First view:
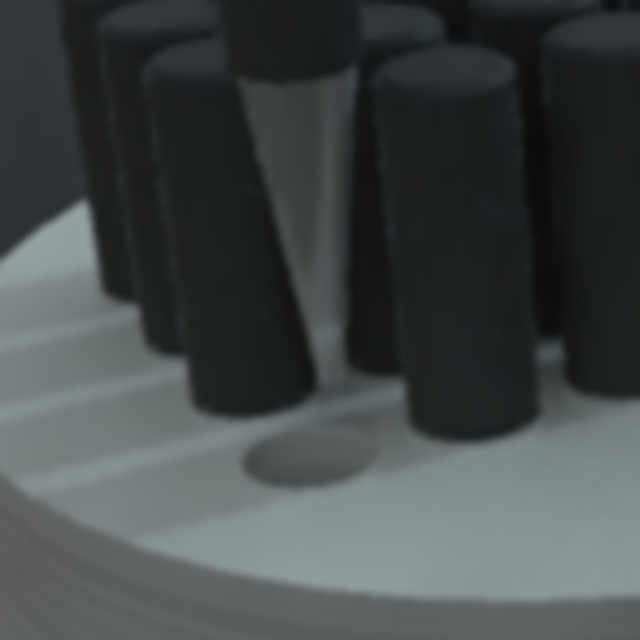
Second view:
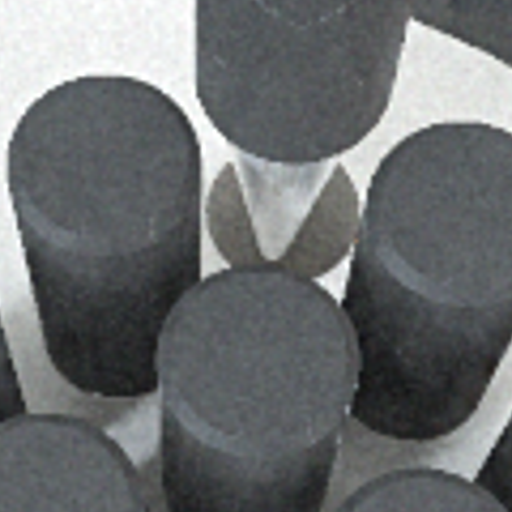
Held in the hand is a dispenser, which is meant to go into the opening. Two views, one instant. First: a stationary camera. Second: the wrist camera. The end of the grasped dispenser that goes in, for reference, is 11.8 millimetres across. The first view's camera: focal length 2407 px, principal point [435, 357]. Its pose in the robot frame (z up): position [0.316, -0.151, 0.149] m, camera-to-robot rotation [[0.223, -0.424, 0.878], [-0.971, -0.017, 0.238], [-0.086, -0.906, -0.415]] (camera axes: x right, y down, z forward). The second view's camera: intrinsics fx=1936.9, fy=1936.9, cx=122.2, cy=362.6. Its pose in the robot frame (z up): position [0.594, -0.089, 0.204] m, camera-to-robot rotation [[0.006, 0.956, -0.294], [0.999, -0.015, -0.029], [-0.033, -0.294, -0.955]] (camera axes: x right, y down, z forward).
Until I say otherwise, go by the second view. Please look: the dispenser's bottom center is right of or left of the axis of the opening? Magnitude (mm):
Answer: 0.5 mm left
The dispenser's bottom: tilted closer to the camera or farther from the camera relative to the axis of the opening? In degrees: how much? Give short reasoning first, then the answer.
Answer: Bottom at [272, 247]
30 mm back along its center line: [289, 105]
If it were straight, that would be at [289, 105]
The difference has a component of 0.0 px closer to the camera
At about 12.38 px/mm, that's 0.0 / 12.38 = 0.0 mm
Its top leans asin(0.0 / 30) = 0° that way
Answer: 0 degrees
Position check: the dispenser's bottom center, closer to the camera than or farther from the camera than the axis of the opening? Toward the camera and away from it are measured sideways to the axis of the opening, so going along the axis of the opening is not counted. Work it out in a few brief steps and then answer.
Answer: The second view: bottom at [272, 247], opening at [283, 212]
The first view: bottom at [331, 380], opening at [311, 456]
Let g be the gap along the axis, d the offset away from the second view's camera, and s the offset to the right in the second view
s ≈ -0.5 mm
In the second view it looks -3.2 mm out along the axis: 0.37 g + 0.93 d = -3.2
In the first view it looks 7.7 mm out along the axis: 0.89 g - 0.4 d + 0.2 s = 7.7
Solving: g = 6.1 mm, d = -5.9 mm
Answer: Closer
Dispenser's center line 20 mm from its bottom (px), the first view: [311, 202]
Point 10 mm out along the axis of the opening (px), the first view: [300, 369]
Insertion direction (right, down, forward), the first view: [0.09, 0.91, 0.42]
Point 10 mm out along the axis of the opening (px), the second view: [288, 170]
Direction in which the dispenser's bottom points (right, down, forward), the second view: [0.03, 0.29, 0.96]
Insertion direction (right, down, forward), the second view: [0.03, 0.29, 0.96]
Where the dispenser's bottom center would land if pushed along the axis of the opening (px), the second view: [270, 270]
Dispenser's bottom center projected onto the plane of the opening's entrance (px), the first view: [337, 431]
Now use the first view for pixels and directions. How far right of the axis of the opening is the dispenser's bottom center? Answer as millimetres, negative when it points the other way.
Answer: 3.1
